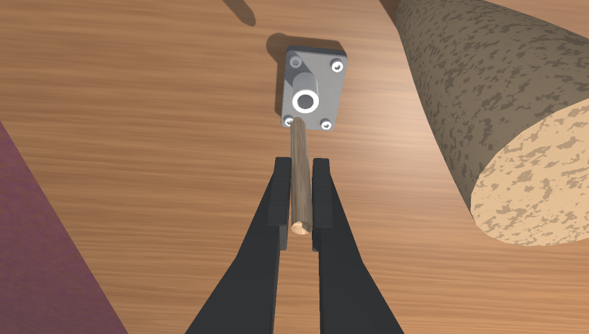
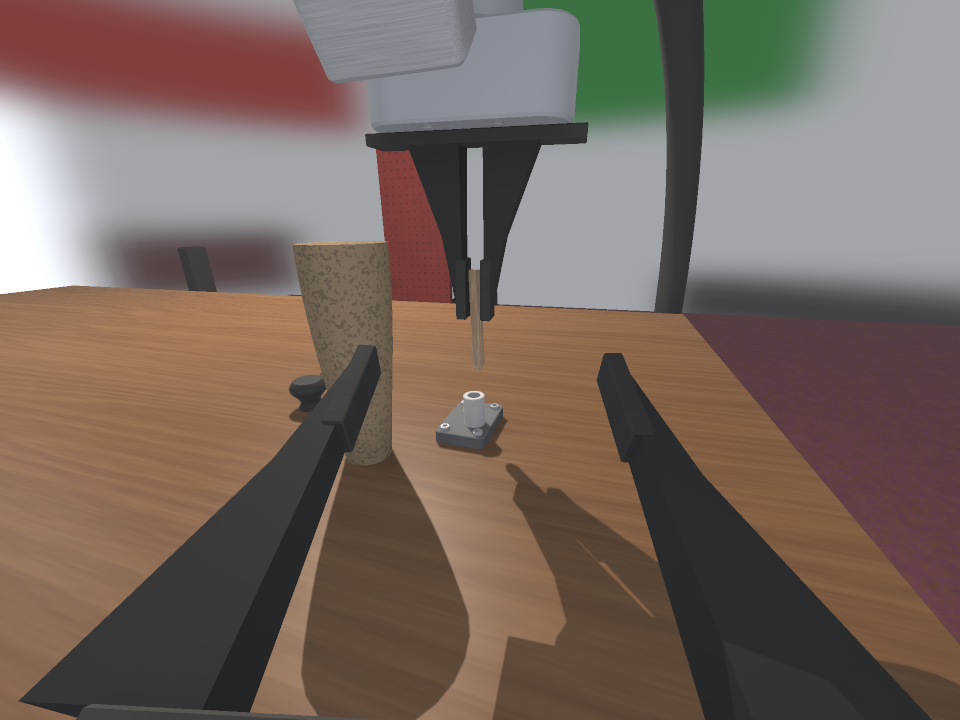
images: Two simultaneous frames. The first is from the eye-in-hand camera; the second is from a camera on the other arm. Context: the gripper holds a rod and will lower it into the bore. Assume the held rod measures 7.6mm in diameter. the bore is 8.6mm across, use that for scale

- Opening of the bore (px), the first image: [305, 101]
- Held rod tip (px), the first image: [297, 120]
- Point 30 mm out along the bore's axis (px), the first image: [305, 135]
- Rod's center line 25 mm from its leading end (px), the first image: [299, 155]
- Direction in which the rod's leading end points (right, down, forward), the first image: [-0.02, -0.69, 0.72]
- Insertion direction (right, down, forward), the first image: [0.02, -0.65, 0.76]
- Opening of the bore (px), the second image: [473, 395]
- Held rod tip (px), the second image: [478, 369]
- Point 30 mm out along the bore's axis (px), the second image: [472, 351]
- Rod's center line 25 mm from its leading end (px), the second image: [477, 330]
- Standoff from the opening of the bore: 18.5 mm
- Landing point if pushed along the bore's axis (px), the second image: [479, 395]
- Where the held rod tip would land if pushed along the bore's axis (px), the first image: [298, 101]
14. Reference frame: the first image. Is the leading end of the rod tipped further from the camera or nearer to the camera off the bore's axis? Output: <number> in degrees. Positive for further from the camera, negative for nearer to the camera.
-3
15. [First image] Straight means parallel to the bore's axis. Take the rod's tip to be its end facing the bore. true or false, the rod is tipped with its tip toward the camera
true
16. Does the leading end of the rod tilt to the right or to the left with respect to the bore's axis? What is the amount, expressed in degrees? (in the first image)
2° left
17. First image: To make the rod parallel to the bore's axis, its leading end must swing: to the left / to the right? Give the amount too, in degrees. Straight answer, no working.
2° right
